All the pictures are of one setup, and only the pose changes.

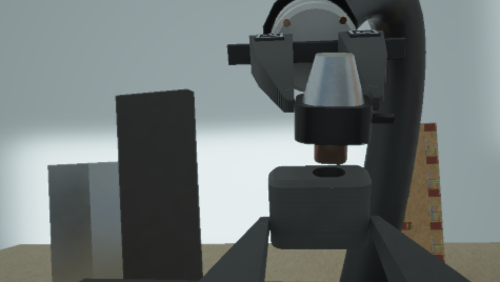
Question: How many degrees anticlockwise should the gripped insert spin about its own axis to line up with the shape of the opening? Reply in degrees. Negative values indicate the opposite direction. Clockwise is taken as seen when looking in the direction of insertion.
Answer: 3.7
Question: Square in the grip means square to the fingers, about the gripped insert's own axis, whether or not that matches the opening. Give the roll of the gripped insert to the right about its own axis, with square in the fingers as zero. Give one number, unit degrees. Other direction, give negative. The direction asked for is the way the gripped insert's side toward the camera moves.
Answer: -3.7
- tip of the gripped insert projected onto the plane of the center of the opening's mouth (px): (329, 183)

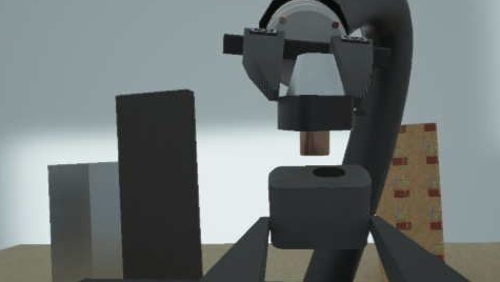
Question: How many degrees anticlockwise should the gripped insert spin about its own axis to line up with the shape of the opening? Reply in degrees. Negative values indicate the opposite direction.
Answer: -23.3
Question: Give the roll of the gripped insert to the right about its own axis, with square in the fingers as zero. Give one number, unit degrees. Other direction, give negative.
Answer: 21.4
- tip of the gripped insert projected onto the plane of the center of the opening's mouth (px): (314, 174)

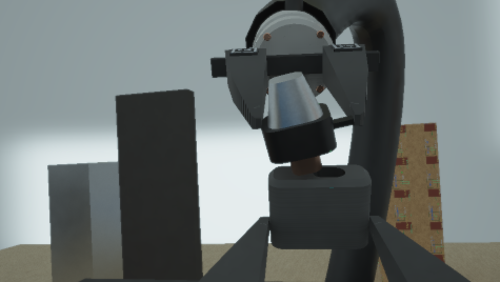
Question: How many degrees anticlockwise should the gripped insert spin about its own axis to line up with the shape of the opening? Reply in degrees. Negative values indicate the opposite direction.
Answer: -2.0
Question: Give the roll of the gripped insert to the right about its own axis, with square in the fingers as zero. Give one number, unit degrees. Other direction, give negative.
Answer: -0.1
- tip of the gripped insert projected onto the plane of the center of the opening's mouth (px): (307, 172)

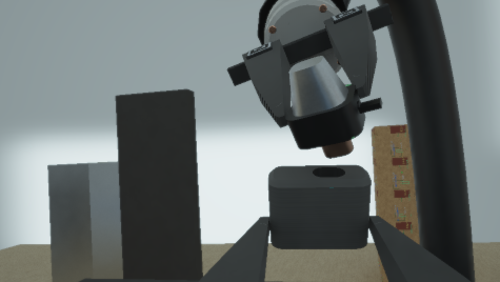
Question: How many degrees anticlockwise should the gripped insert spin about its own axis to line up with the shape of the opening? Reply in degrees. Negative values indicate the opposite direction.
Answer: 15.6
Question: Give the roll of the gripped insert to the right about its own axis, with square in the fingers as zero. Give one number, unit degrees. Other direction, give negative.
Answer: -15.6
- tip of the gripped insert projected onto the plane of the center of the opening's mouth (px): (339, 169)

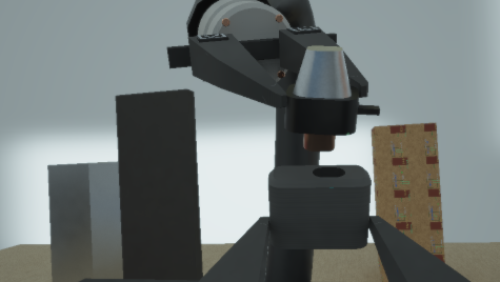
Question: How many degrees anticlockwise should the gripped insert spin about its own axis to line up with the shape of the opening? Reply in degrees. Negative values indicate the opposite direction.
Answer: 6.0
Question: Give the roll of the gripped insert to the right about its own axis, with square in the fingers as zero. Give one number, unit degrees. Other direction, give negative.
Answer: -23.7
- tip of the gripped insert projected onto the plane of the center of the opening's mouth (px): (318, 172)

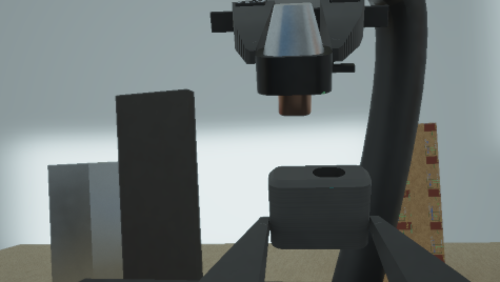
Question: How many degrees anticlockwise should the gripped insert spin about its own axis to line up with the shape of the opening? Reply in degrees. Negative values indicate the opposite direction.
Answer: 1.7
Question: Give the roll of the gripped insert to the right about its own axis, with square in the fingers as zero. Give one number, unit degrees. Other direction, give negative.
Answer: 0.0
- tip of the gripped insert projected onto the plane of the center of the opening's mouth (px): (296, 175)

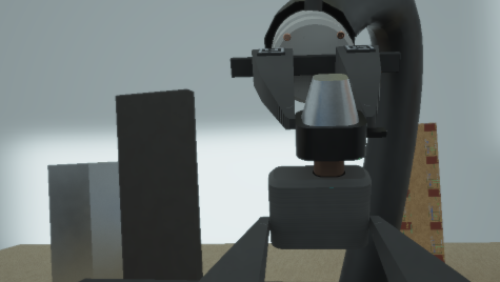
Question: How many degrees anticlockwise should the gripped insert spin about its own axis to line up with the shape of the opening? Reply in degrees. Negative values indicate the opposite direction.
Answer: 0.0
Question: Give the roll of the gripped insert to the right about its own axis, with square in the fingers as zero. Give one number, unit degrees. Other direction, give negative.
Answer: 0.0
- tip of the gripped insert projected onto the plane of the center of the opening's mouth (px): (328, 172)
